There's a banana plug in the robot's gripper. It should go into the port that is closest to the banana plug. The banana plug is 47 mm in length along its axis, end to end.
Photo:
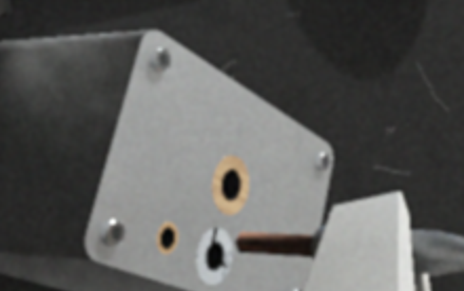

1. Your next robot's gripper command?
It's lined up and straight, so push it straight in.
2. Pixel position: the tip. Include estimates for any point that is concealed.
[240, 242]
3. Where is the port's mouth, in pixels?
[167, 238]
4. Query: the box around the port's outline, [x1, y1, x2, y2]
[159, 226, 175, 249]
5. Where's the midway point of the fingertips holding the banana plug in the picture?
[381, 232]
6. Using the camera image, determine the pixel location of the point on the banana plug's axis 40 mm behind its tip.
[434, 252]
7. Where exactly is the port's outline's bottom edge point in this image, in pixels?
[166, 249]
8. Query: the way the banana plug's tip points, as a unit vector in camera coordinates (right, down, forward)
[-0.90, 0.04, 0.44]
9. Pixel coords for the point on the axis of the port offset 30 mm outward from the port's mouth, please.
[296, 245]
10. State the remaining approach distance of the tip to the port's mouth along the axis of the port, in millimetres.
17.4 mm
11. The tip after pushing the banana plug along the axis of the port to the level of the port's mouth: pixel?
[167, 238]
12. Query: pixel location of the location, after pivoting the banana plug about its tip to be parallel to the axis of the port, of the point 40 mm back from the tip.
[434, 252]
